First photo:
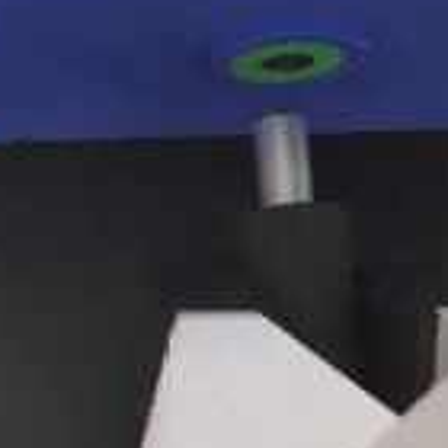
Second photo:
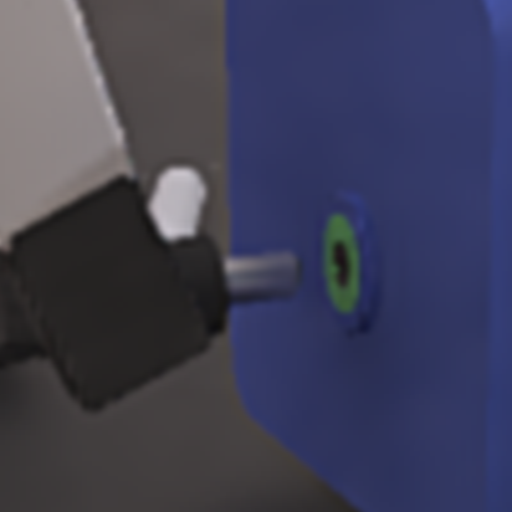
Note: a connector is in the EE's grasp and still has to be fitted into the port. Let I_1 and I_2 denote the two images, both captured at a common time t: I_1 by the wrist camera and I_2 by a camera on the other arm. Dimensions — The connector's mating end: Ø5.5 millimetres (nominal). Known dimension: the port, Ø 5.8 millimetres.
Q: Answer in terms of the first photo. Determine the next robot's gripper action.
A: Swing the connector's tail end 2 degrees to the left, pivoting on its tip. Move the connector 1.1 mm to the right and 0.7 mm nearer to the camera. Then slide it straight in.
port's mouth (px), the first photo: (286, 63)
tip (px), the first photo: (278, 115)
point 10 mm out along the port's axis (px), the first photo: (291, 154)
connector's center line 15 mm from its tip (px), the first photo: (291, 253)
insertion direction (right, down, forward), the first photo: [-0.03, -0.99, 0.14]
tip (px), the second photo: (297, 274)
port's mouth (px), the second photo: (341, 264)
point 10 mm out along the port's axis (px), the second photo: (263, 271)
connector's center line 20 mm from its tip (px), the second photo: (138, 294)
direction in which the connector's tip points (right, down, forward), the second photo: [0.91, -0.18, 0.38]
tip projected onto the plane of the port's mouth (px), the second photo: (339, 269)
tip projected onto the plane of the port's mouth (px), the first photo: (275, 66)
